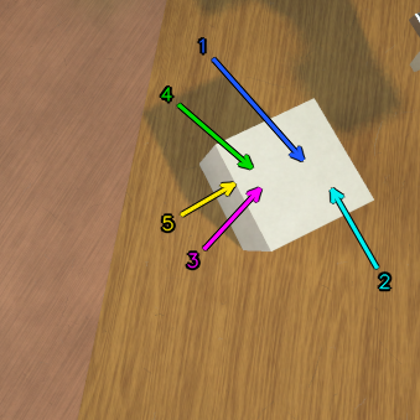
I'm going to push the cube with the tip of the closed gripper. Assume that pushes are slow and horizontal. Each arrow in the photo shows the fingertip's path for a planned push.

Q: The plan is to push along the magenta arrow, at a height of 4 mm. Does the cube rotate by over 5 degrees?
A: No.
